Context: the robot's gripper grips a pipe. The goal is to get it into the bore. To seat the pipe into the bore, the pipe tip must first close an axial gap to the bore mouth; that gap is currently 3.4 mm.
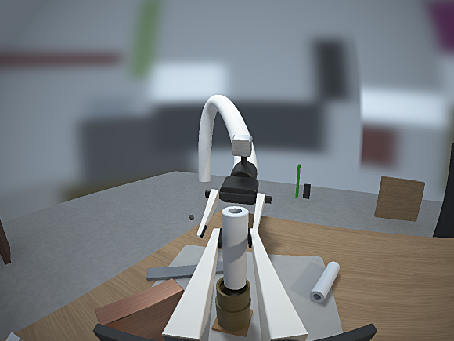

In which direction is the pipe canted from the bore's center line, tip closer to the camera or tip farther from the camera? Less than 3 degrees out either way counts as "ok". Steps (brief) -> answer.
Tip at (234, 282)
50 mm back along its center line: (235, 240)
If it were straight, that would be at (234, 240)
The difference has a component of 0.0 px farther from the camera
At about 0.6 px/mm, that's 0.0 / 0.6 = 0.0 mm
Its back end leans asin(0.0 / 50) = 0° that way
So: ok
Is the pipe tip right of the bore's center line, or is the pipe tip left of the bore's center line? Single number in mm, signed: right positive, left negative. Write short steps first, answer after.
Tip at (234, 282), bore at (233, 285)
Gap along the axis ≈ 3.4 mm
Pushed straight in, it lands at (234, 284)
Its miss has a component of 1.8 px right
Scale that way ≈ 1.01 px/mm
Offset = 1.8 / 1.01 = 1.8 mm
So: +1.8
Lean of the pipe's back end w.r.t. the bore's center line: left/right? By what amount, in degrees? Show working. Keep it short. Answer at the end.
Tip at (234, 282)
50 mm back along its center line: (235, 240)
If it were straight, that would be at (234, 240)
The difference has a component of 0.1 px right
At about 1.17 px/mm, that's 0.1 / 1.17 = 0.1 mm
Its back end leans asin(0.1 / 50) = 0° that way
So: 0 degrees
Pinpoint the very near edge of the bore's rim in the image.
(233, 294)
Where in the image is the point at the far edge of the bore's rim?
(233, 276)
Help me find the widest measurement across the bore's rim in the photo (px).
27 px
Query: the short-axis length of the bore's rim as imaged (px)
18 px
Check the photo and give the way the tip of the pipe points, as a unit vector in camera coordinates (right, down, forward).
[0.00, 0.97, 0.24]
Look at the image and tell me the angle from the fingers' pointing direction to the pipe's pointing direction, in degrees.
90 degrees
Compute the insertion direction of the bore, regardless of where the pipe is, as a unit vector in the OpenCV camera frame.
[0.00, 0.97, 0.24]
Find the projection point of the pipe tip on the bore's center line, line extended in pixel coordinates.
(233, 282)
